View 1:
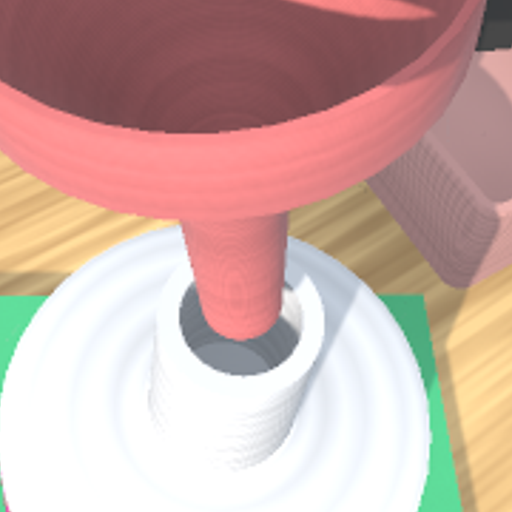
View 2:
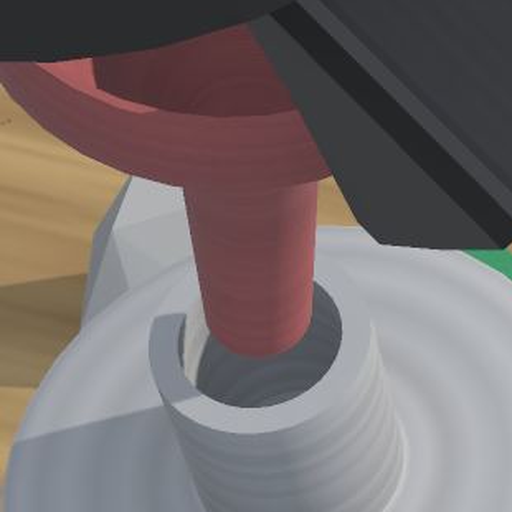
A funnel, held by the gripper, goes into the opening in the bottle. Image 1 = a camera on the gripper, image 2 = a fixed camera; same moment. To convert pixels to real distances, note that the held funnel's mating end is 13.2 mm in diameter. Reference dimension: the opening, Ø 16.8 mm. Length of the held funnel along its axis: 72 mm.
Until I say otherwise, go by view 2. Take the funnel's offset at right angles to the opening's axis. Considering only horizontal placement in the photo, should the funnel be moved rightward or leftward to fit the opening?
It should be moved leftward.

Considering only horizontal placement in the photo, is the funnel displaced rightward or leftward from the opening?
It's displaced rightward.

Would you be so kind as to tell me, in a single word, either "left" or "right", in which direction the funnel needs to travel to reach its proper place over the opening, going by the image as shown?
left

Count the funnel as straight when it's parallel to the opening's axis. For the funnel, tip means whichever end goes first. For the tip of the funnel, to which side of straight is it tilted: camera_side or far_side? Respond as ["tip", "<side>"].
["tip", "far_side"]

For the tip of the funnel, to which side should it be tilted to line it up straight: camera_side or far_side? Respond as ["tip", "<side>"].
["tip", "camera_side"]

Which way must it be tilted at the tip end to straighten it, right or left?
right

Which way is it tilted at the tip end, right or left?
left
